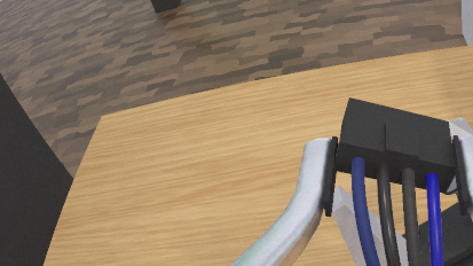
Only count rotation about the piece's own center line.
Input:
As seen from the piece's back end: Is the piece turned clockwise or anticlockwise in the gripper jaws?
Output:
clockwise

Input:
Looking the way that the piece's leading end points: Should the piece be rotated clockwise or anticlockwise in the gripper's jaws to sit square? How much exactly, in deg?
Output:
17° anticlockwise

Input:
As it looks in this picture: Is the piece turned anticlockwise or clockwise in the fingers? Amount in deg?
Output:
17° clockwise
